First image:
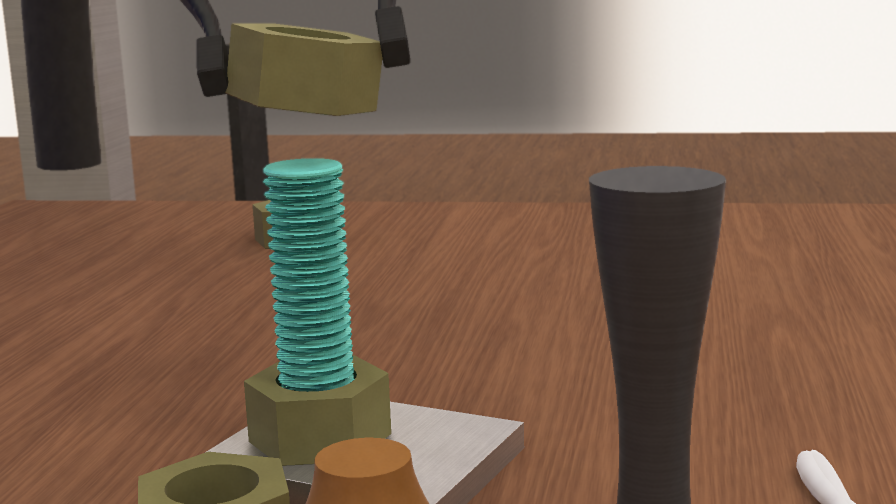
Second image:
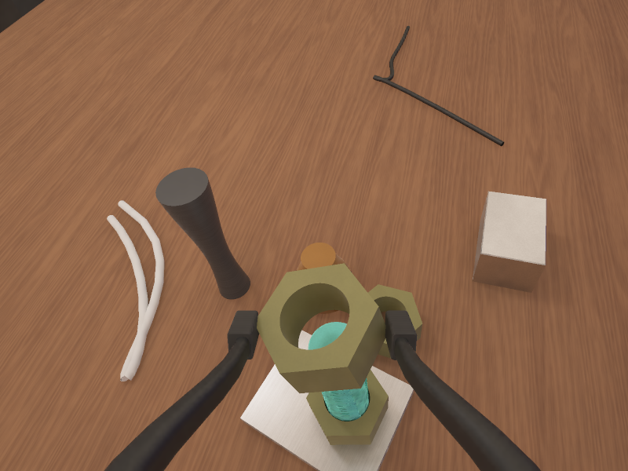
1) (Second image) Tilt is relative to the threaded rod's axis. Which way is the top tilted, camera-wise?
Away from the camera.

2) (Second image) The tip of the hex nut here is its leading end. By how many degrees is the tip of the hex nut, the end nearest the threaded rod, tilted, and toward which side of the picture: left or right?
9° to the right

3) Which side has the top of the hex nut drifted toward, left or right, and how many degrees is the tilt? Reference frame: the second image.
Left, 9°

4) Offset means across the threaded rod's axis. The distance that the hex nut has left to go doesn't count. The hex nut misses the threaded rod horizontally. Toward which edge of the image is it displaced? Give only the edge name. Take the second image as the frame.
left

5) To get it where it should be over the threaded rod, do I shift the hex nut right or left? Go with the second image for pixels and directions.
right

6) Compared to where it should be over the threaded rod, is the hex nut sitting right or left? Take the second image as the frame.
left

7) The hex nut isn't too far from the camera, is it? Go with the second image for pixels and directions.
No, it isn't.
